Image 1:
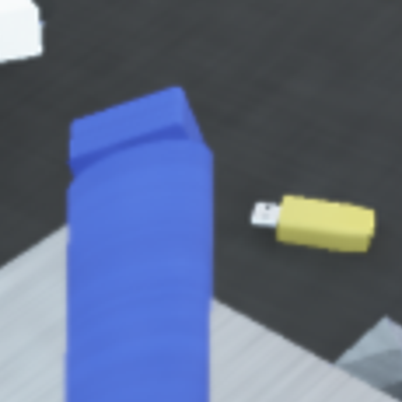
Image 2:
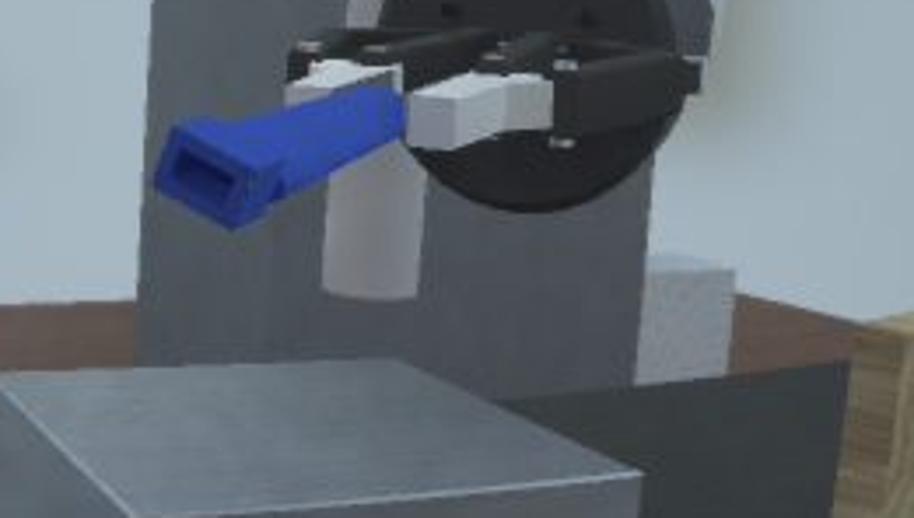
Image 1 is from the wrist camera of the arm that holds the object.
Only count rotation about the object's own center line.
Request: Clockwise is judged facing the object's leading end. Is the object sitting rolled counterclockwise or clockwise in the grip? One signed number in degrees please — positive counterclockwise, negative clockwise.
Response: -21.6
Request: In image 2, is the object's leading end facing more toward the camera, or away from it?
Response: Toward
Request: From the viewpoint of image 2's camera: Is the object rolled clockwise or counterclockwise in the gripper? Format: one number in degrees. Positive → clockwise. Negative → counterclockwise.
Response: 21.6
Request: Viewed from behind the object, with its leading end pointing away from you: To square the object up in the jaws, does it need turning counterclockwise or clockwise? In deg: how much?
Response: 21.6° clockwise
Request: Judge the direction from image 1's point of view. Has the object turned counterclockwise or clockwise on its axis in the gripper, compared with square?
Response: Counterclockwise
